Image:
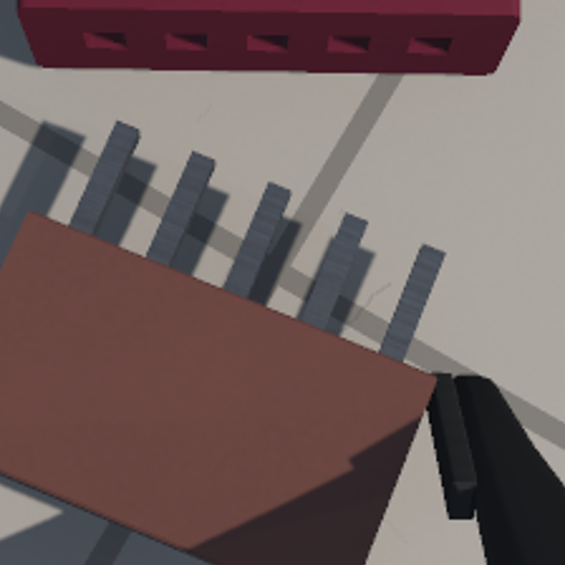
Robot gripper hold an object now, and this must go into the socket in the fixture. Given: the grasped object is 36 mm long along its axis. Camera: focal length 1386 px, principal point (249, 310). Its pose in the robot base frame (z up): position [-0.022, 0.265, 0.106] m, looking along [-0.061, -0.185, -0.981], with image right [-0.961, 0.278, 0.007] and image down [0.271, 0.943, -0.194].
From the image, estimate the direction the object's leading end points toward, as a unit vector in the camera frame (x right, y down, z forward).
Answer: [0.38, -0.90, 0.20]

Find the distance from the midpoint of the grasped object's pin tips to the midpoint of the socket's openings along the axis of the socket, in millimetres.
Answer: 14.7 mm

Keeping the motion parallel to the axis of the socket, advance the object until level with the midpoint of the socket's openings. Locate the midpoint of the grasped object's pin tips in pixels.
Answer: (281, 47)

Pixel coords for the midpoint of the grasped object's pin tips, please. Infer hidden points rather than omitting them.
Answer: (279, 189)

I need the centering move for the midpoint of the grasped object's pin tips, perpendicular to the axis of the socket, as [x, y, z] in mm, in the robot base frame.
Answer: [1.3, -0.4, 1.0]

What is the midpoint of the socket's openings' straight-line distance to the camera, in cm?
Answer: 13.9 cm

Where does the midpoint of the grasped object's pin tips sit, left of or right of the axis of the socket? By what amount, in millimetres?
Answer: right, 1.4 mm

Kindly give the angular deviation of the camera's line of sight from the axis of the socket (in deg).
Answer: 68 deg

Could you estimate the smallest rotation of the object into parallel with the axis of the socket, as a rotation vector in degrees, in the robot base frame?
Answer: [-1, 0, 22]

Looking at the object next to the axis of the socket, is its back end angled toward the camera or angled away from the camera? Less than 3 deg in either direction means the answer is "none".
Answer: none

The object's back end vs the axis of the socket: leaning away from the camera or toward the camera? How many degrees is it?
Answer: toward, 2 deg

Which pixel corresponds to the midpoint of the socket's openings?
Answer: (267, 43)

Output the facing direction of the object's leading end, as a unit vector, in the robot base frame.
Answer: [-0.62, -0.78, -0.02]

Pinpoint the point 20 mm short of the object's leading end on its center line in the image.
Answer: (199, 376)

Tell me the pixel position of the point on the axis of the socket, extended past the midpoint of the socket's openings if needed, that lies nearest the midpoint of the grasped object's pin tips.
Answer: (265, 186)

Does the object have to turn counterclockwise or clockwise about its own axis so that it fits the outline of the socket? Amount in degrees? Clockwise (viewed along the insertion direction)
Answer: 0 deg

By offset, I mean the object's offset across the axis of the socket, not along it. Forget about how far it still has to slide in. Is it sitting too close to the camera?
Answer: No

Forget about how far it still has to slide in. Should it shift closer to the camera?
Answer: Yes

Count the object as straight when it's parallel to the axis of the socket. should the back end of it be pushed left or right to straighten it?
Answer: right

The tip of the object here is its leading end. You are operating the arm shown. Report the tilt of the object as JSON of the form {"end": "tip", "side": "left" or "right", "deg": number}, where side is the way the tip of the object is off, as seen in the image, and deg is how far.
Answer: {"end": "tip", "side": "right", "deg": 22}

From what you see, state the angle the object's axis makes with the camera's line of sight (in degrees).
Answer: 73 deg

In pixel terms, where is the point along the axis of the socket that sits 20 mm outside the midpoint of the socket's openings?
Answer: (265, 240)
